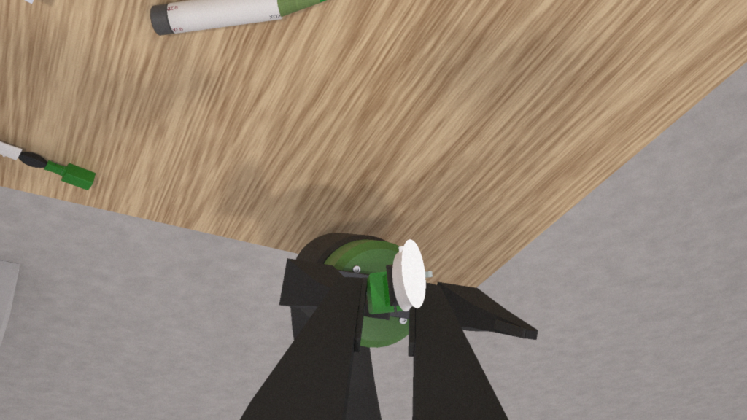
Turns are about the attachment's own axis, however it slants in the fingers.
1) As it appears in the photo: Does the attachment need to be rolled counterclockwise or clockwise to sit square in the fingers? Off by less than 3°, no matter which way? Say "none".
Clockwise
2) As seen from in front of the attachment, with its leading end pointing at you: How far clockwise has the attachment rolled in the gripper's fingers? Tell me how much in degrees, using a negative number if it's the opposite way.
10
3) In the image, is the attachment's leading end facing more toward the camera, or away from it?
Away
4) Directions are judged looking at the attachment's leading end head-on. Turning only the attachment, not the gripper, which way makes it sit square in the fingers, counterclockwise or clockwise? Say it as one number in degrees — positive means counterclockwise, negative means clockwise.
10
